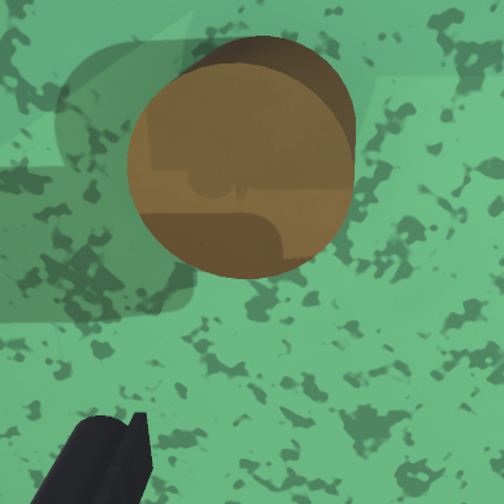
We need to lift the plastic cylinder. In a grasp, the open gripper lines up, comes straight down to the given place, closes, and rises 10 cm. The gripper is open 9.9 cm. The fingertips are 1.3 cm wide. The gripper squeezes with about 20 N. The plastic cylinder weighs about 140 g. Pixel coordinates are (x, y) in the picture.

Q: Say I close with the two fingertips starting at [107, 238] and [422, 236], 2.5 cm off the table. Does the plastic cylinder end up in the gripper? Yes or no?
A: No
